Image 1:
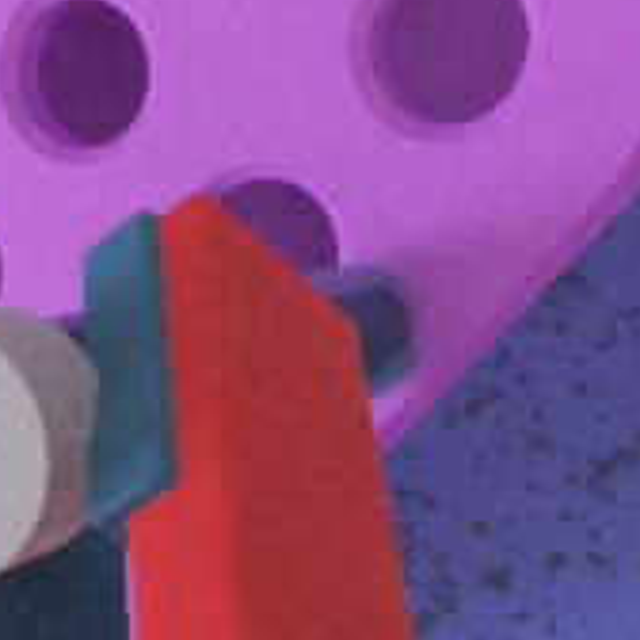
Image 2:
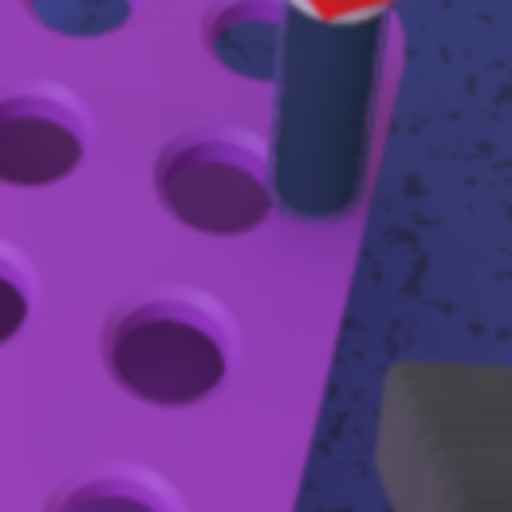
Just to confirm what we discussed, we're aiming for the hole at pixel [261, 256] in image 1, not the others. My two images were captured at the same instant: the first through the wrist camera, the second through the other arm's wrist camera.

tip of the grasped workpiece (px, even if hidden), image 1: [359, 331]
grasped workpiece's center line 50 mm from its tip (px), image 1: [187, 380]
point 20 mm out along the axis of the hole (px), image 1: [196, 279]
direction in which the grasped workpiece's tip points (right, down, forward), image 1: [0.45, -0.19, 0.87]
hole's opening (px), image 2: [220, 179]
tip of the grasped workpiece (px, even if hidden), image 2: [313, 189]
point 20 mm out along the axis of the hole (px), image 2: [231, 103]
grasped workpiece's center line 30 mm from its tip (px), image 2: [329, 62]
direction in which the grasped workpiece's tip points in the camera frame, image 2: [0.05, 0.49, 0.87]
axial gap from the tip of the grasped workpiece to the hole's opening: 1 mm
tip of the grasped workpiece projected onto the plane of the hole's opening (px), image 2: [313, 192]
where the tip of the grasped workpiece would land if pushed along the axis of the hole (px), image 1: [361, 330]
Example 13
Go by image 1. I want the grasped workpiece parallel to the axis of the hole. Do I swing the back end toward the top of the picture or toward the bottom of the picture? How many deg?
down, 4°
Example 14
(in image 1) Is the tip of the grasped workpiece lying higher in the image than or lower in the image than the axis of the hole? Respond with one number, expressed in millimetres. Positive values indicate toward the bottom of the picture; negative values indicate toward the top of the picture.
13
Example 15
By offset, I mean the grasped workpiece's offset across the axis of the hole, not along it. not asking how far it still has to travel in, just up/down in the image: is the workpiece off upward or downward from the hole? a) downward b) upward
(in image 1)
a
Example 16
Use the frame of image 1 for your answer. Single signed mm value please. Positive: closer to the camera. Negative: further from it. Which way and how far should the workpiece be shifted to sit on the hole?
-8
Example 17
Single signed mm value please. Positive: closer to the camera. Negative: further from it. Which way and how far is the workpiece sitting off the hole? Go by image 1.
8
